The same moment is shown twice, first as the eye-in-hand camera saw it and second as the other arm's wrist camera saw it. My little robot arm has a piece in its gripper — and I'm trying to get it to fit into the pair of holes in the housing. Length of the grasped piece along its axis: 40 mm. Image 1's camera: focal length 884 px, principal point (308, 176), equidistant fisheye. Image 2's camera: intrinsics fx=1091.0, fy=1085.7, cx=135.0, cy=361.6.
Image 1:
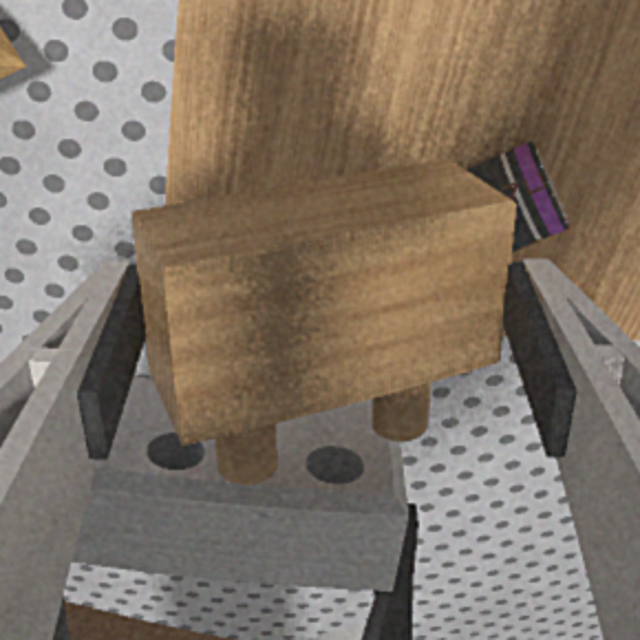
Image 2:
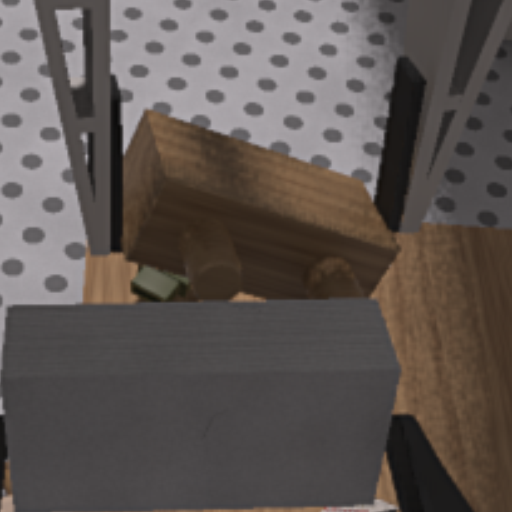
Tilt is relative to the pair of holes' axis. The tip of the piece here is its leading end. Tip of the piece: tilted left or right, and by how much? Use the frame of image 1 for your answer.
Right by 6°
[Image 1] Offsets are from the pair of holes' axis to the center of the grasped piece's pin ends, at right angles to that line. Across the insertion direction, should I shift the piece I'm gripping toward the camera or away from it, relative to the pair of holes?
I should shift it away from the camera.
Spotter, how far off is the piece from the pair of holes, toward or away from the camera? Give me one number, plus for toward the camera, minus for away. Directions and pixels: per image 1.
+2 mm
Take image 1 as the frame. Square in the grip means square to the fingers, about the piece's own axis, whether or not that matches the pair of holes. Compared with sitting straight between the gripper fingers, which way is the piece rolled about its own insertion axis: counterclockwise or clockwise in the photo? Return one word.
counterclockwise
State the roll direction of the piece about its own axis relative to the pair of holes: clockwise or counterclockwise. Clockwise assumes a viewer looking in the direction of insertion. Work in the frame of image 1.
counterclockwise
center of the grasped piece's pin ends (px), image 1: (326, 447)
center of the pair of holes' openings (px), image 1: (255, 458)
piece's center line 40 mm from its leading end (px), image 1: (325, 206)
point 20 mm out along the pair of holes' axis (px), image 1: (262, 354)
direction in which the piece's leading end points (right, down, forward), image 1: [0.01, 0.93, 0.38]
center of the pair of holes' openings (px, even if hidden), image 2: (223, 333)
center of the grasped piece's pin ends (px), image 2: (284, 302)
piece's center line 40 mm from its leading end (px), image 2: (236, 183)
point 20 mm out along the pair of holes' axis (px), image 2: (213, 264)
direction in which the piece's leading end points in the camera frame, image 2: [0.13, 0.63, -0.76]
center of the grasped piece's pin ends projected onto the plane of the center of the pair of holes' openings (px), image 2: (288, 321)
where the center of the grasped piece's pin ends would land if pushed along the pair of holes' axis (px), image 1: (322, 472)
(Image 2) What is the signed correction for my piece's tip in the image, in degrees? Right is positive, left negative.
-5°
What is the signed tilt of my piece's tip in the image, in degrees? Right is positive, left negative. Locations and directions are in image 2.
5°
